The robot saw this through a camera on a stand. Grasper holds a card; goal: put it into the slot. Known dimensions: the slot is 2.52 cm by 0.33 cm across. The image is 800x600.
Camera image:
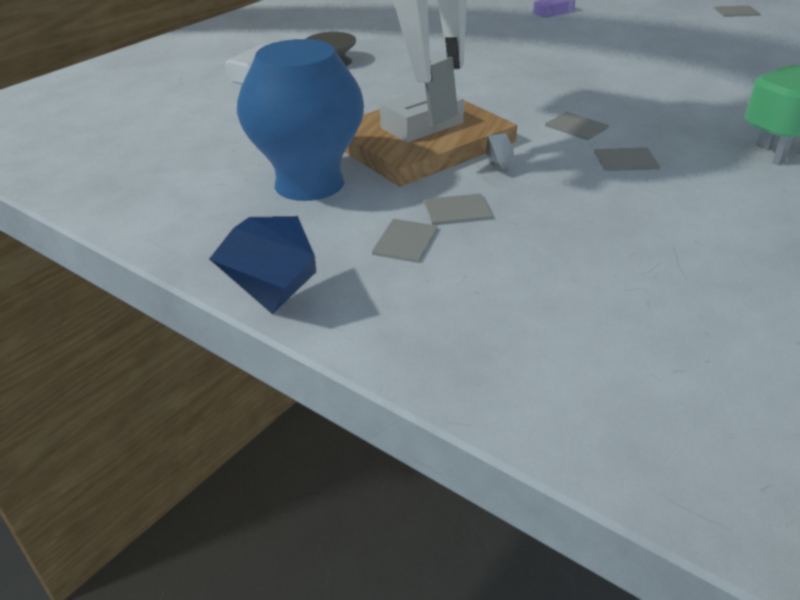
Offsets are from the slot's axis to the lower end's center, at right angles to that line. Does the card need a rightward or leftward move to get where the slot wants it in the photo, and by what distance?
Leftward, 12.7 mm
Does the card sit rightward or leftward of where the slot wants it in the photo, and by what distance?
Rightward, 12.7 mm
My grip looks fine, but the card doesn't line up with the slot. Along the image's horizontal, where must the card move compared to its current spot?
To the left of it.
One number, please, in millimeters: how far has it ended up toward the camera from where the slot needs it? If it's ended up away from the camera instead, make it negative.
+30.6 mm
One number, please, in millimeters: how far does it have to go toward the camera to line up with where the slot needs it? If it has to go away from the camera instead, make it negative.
-30.6 mm
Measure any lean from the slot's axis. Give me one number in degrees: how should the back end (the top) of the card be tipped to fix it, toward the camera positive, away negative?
+9°
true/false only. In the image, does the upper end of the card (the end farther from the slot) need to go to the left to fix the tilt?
false
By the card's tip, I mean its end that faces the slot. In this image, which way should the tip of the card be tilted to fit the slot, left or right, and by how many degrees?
Left, 7 degrees
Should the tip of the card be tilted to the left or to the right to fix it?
The tip should be tilted to the left.
